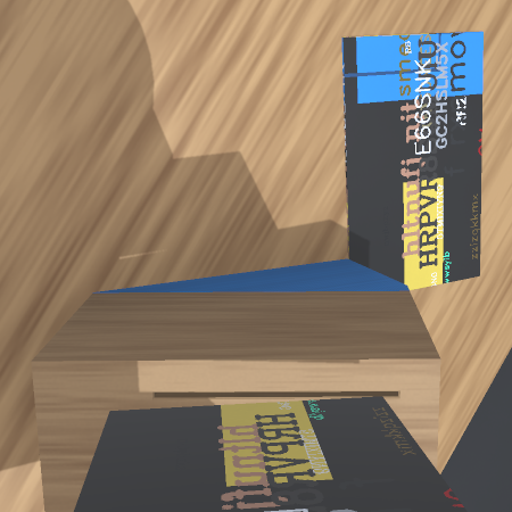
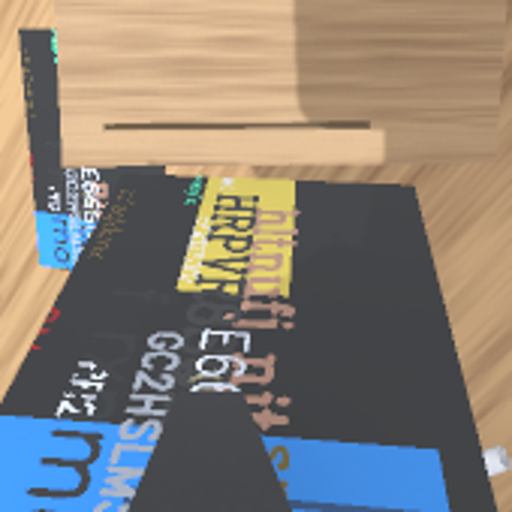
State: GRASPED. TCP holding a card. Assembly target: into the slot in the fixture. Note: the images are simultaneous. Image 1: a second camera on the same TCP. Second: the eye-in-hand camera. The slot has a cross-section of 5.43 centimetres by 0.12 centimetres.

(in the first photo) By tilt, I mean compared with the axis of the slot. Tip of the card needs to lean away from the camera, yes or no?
No
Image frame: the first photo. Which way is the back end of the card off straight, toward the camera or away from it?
Toward the camera, by 7°.
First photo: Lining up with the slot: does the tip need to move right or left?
Right
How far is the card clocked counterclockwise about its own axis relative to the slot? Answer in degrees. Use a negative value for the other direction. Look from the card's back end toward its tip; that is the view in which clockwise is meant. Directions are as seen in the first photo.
0
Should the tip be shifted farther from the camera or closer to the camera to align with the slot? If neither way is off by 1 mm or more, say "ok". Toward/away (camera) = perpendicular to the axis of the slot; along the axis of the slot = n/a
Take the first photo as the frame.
Farther
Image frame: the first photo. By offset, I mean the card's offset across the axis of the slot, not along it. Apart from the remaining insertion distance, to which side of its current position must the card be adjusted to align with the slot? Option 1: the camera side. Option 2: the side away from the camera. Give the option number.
2
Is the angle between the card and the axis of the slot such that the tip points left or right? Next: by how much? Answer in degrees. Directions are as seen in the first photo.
Left, 6 degrees
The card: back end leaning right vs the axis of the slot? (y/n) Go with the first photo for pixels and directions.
Yes
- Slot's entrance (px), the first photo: [276, 395]
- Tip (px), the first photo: [249, 405]
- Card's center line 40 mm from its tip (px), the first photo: [264, 492]
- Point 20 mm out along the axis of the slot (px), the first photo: [272, 437]
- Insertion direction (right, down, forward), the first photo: [0.00, -0.22, 0.97]
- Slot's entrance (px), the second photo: [236, 126]
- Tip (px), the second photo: [265, 180]
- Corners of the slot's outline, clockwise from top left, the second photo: [110, 124], [363, 122], [363, 128], [110, 130]
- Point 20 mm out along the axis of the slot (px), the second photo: [240, 155]
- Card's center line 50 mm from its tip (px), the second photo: [242, 349]
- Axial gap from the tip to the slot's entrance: 17 mm
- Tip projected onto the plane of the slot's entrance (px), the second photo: [259, 153]
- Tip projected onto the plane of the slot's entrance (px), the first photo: [254, 371]
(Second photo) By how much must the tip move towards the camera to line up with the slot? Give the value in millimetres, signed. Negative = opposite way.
6
